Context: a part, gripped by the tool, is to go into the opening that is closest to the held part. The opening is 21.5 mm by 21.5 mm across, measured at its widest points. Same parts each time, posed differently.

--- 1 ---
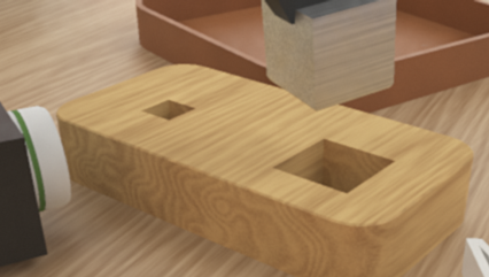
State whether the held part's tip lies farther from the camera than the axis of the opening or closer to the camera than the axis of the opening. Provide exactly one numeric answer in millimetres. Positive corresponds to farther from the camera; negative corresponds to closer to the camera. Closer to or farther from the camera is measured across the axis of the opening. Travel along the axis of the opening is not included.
0.1
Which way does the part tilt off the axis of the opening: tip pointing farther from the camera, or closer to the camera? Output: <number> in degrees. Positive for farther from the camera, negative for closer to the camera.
5
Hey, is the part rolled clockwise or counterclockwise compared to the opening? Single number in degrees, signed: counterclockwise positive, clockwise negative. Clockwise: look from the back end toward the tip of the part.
-21
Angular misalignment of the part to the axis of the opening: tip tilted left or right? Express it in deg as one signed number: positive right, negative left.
3
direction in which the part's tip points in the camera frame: [0.04, 0.78, 0.62]

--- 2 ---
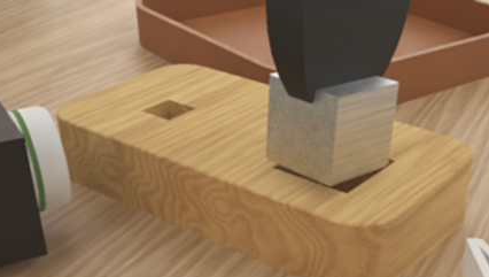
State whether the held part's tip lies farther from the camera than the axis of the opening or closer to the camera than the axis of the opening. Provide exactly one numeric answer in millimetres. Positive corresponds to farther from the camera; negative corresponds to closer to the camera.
-2.6
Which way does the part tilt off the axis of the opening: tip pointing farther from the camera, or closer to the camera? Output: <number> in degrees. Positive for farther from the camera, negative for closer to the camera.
-5
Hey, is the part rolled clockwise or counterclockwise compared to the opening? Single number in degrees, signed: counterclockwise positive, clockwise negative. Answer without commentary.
-7
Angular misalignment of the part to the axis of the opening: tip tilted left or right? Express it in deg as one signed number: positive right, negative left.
-3
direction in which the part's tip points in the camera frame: [-0.07, 0.87, 0.49]

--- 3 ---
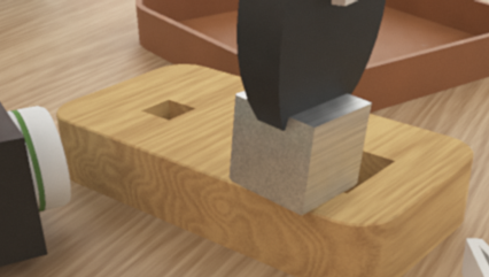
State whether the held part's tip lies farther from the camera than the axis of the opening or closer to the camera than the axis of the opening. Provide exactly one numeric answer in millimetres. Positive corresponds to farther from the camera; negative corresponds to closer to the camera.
-14.0
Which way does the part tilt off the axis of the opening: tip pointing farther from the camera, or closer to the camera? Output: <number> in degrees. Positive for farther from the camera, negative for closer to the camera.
0
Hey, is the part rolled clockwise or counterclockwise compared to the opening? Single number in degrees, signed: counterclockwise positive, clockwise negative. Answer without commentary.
-1
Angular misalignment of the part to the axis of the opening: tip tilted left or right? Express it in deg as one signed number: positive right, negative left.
-6
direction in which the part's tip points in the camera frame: [-0.12, 0.82, 0.56]

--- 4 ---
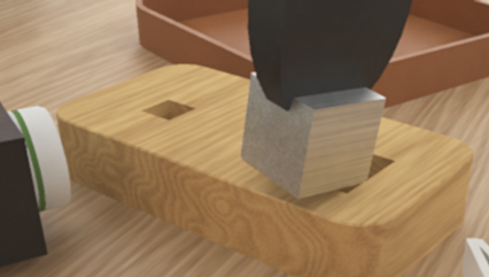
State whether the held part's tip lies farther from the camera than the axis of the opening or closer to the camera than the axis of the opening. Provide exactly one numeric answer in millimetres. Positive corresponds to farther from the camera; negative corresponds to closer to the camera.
-11.4
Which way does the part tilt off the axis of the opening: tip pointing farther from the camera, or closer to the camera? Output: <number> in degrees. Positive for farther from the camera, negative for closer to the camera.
-1
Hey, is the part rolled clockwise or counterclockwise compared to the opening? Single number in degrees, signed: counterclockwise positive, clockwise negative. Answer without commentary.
-13
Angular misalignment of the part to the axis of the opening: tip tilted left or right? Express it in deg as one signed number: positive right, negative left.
-8
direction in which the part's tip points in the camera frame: [-0.16, 0.83, 0.54]

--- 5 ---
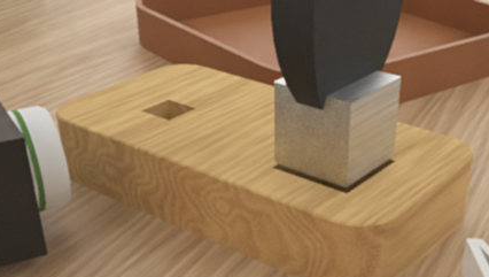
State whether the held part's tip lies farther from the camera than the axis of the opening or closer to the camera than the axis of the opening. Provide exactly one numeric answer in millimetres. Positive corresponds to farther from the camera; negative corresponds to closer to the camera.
0.0
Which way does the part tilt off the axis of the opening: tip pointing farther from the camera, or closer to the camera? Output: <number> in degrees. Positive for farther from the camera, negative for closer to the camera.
0
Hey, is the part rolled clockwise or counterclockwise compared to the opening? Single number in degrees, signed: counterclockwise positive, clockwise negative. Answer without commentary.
0
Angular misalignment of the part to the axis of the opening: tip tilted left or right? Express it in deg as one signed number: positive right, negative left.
0
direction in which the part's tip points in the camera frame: [-0.01, 0.83, 0.56]
